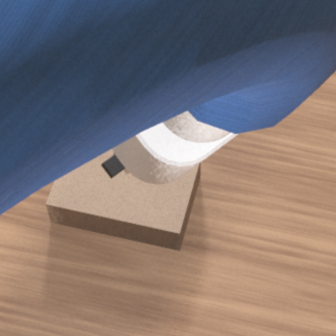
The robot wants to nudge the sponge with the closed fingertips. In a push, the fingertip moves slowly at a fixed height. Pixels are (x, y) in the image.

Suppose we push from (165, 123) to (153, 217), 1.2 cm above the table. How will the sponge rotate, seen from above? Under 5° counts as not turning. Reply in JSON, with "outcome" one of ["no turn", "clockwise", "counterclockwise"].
{"outcome": "clockwise"}
